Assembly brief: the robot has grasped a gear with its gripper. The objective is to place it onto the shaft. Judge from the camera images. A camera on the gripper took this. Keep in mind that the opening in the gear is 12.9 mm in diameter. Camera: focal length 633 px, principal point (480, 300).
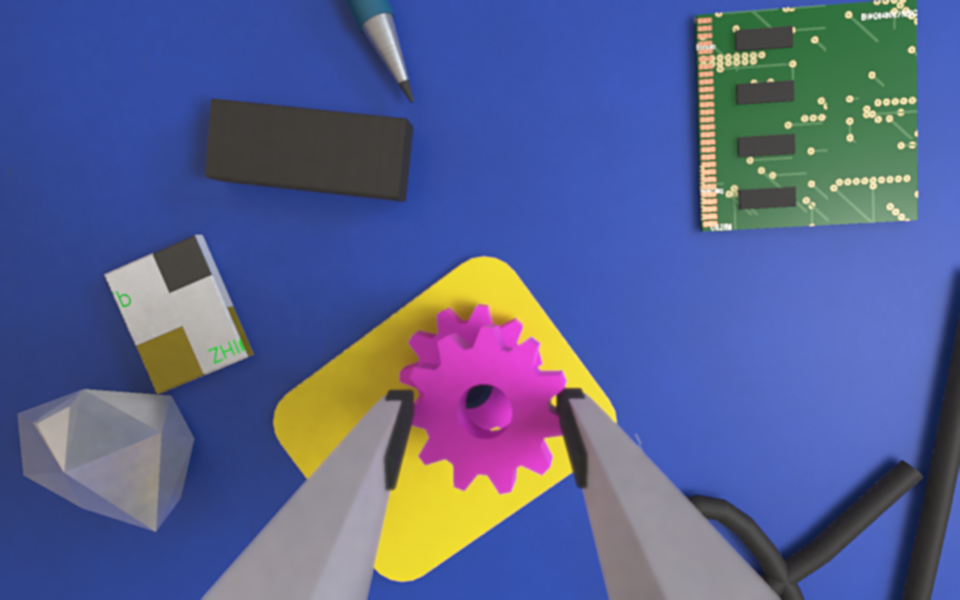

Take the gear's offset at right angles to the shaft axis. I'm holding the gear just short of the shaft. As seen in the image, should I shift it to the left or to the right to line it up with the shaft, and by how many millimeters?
To the left, 6.0 mm
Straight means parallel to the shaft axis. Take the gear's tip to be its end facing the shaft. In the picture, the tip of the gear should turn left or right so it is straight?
left
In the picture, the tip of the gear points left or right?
right
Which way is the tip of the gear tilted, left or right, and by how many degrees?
Right, 7 degrees
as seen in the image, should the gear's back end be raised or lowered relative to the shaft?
it should be lowered.
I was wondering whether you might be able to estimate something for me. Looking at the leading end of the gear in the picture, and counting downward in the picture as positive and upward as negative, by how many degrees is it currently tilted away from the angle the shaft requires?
+3°
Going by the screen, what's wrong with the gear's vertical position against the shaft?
It's low
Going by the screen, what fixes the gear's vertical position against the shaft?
Bring it higher
